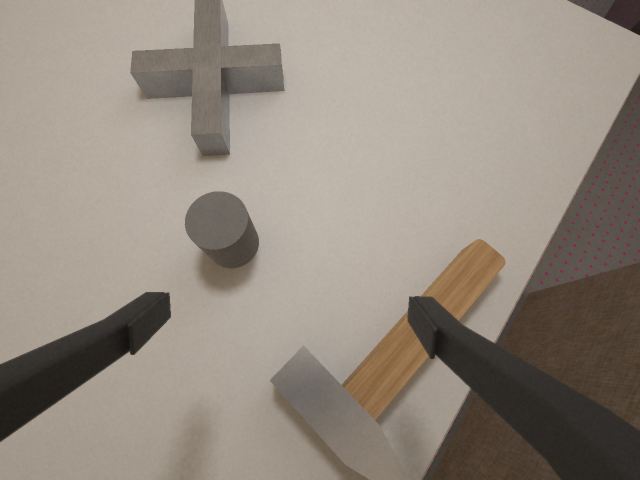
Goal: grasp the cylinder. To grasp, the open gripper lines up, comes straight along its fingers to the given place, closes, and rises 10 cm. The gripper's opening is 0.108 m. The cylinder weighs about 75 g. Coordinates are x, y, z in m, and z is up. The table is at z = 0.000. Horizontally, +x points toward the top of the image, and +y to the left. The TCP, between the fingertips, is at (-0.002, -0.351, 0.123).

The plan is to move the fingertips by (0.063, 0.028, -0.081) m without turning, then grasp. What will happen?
It's held firmly, and lifts cleanly.
